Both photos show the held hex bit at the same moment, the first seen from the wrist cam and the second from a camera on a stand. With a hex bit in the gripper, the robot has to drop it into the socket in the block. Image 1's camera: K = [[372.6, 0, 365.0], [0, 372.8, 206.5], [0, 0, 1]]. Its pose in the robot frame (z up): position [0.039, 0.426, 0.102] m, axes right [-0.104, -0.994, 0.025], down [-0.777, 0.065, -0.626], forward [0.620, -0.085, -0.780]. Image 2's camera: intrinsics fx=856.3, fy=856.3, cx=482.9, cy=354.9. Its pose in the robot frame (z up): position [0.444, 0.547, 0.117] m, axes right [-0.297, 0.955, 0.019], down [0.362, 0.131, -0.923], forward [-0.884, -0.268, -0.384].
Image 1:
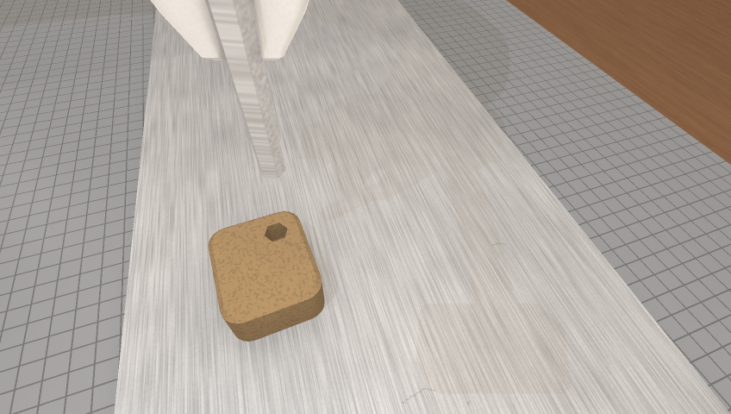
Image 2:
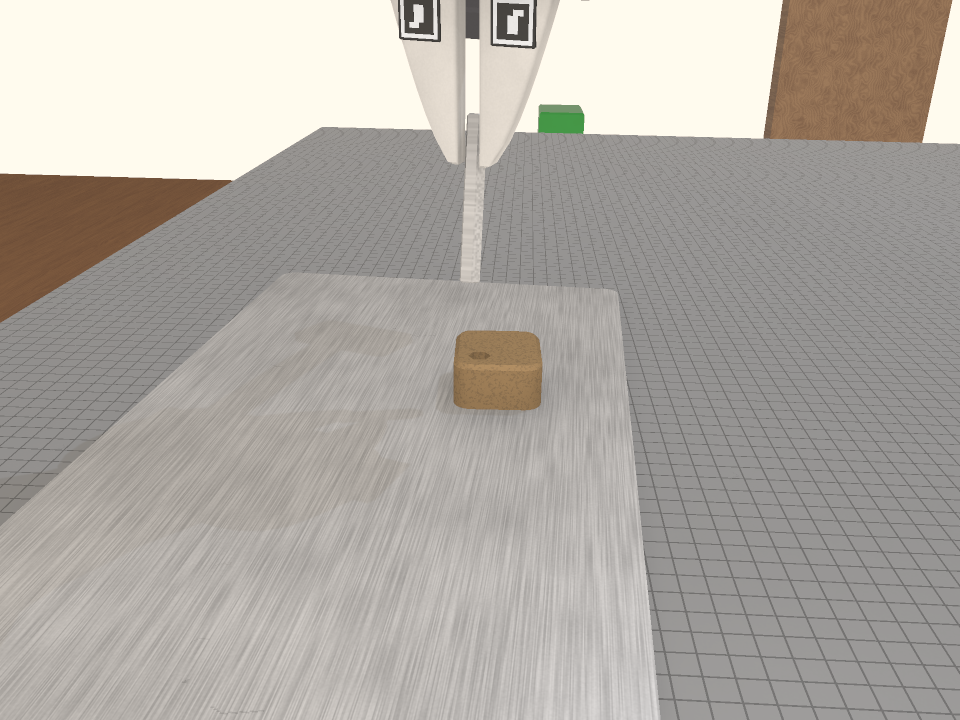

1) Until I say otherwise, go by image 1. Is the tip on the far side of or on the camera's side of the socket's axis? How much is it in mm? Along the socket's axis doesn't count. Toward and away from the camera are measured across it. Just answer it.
far side, 2 mm
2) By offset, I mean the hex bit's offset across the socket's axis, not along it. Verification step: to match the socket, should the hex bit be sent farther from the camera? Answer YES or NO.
NO
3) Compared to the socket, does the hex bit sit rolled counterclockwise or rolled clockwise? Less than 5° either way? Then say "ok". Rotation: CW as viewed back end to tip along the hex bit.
clockwise
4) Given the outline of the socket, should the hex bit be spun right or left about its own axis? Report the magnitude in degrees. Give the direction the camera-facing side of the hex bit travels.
right, 23°
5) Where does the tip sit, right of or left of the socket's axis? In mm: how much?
right, 4 mm
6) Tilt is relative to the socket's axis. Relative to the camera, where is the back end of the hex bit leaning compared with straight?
Toward the camera
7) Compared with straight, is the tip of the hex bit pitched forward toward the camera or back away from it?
The tip is pitched back away from the camera.
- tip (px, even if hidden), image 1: (272, 169)
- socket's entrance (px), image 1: (276, 232)
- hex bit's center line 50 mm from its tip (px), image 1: (240, 46)
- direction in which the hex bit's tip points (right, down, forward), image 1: [-0.08, 0.45, 0.89]
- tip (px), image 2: (469, 282)
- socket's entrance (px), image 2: (479, 355)
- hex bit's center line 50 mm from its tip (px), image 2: (475, 155)
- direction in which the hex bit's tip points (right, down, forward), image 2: [-0.05, 0.98, 0.18]
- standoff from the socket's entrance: 33 mm
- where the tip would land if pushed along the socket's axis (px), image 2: (468, 356)
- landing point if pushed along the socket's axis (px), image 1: (286, 226)
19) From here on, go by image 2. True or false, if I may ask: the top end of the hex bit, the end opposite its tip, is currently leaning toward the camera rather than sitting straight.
False
